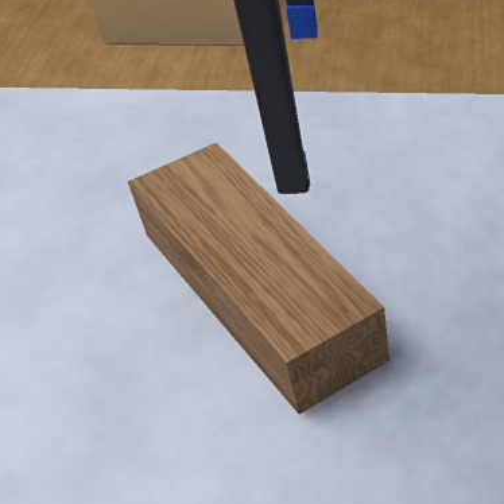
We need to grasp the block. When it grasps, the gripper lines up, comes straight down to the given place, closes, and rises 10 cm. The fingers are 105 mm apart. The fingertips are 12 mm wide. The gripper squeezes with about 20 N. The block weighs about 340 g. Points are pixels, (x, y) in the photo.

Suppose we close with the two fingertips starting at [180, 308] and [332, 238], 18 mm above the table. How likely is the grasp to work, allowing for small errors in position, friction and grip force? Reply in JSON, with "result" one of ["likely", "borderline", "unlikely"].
{"result": "likely"}
